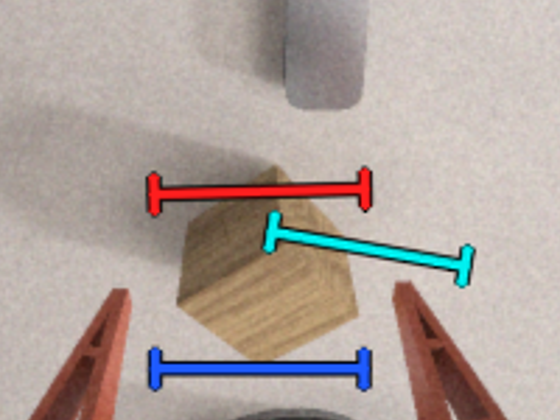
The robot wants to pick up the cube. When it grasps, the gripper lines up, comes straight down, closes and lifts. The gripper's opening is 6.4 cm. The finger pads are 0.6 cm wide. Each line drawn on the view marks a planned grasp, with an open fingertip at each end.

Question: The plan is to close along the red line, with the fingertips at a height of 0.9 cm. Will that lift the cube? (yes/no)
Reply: no
